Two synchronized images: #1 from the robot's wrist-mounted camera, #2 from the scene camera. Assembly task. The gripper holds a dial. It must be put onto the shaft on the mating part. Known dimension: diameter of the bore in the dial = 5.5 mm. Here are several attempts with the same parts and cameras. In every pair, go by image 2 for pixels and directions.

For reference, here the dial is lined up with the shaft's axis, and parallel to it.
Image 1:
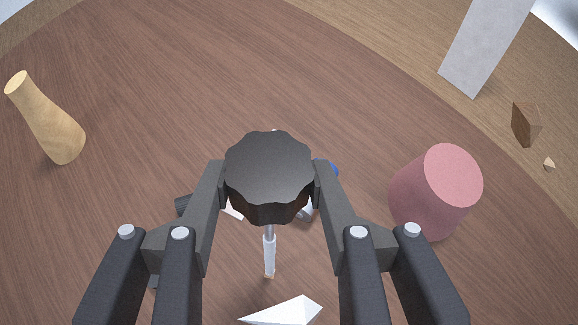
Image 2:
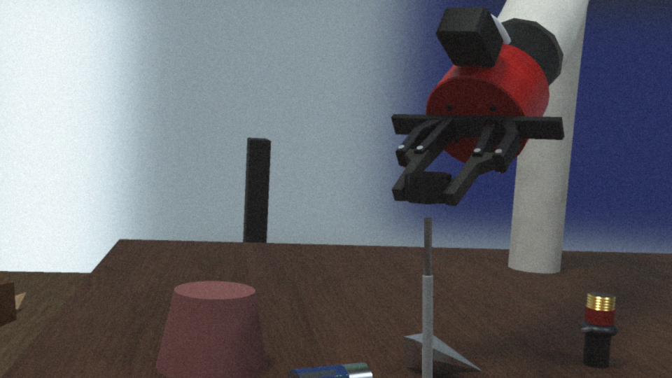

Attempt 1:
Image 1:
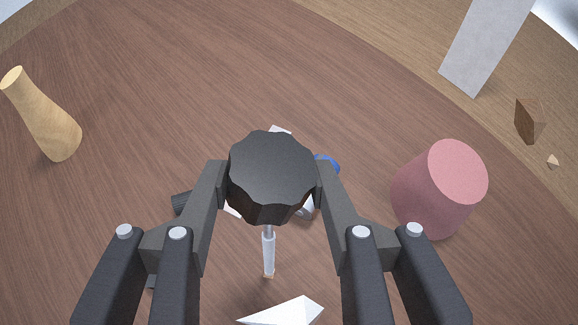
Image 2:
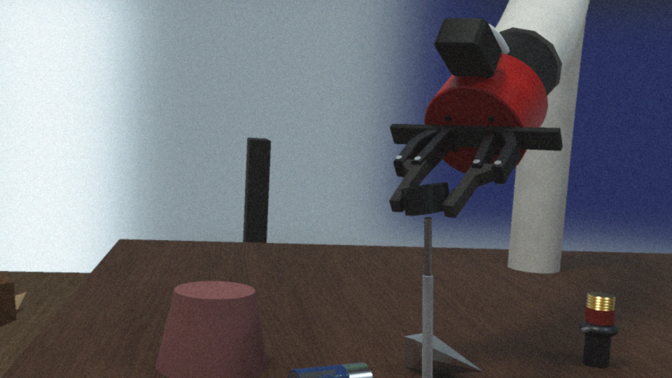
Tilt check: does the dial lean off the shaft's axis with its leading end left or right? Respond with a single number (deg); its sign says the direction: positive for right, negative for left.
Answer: 9

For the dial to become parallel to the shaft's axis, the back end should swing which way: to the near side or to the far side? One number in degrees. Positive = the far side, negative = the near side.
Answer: -5

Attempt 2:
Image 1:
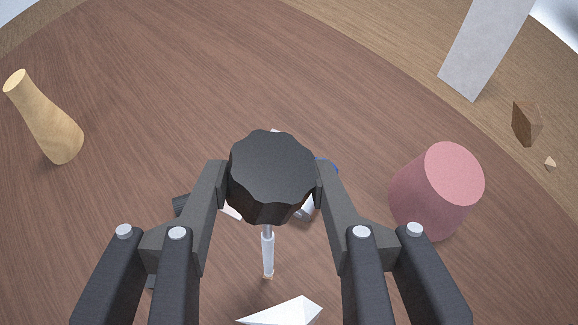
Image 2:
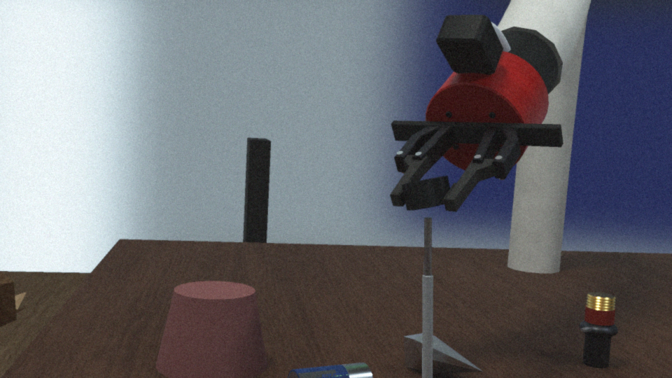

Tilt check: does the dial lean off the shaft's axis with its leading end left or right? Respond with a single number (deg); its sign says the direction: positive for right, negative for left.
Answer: 12

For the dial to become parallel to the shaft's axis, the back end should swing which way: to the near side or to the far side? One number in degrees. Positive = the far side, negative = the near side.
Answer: -6

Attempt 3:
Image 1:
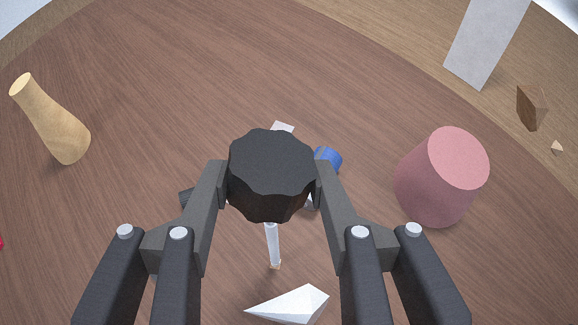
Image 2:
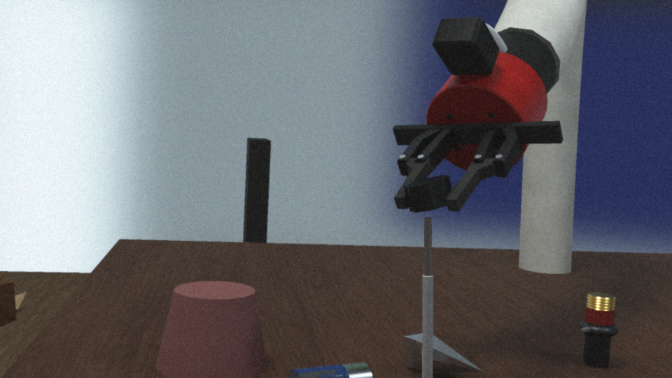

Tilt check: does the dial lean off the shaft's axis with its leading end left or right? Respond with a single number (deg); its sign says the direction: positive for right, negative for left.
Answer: 14

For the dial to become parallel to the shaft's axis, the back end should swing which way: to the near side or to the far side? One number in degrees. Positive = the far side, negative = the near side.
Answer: 0

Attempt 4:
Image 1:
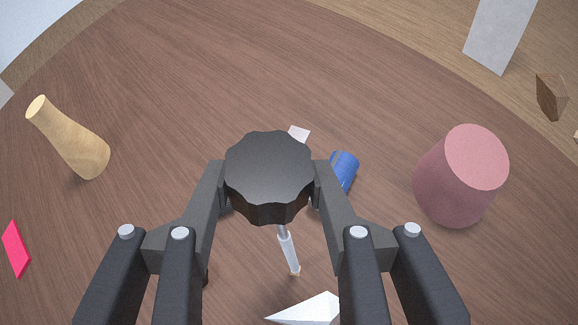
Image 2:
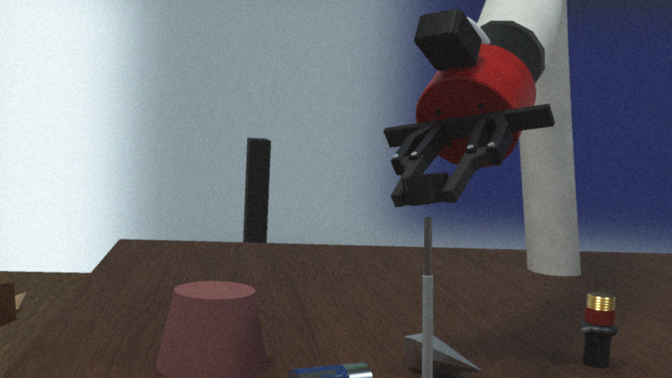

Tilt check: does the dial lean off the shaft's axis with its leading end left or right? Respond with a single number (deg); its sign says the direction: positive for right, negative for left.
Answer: 8

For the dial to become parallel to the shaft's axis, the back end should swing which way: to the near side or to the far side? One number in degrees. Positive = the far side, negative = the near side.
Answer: -3
